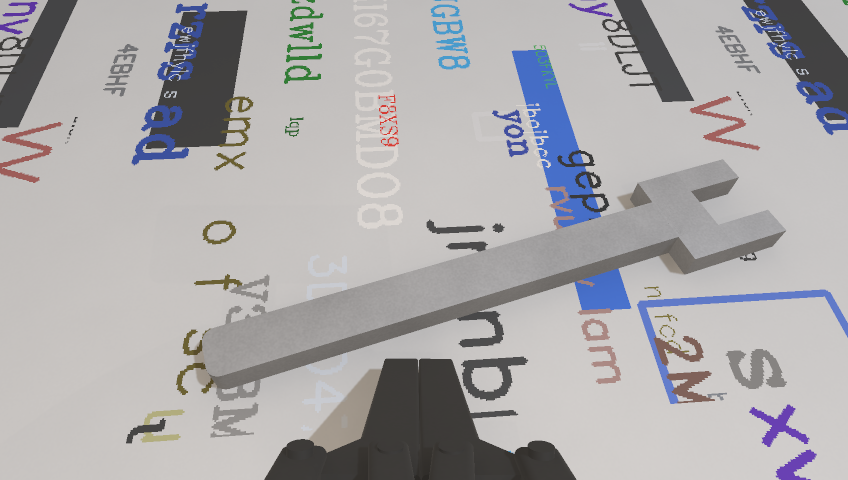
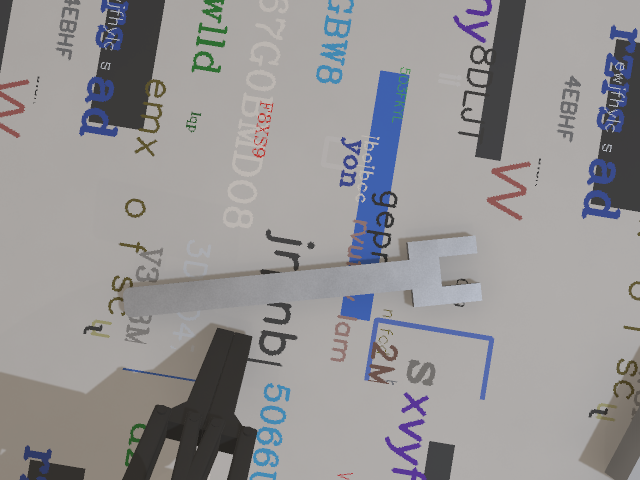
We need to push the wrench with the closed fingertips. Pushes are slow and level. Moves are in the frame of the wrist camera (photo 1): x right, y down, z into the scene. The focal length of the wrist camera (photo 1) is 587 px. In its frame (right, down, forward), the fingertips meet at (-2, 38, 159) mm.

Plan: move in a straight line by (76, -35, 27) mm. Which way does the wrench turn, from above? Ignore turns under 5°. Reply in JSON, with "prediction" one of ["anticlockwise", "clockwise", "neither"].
{"prediction": "neither"}

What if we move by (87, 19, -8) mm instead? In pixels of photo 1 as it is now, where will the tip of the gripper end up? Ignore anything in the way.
(754, 462)
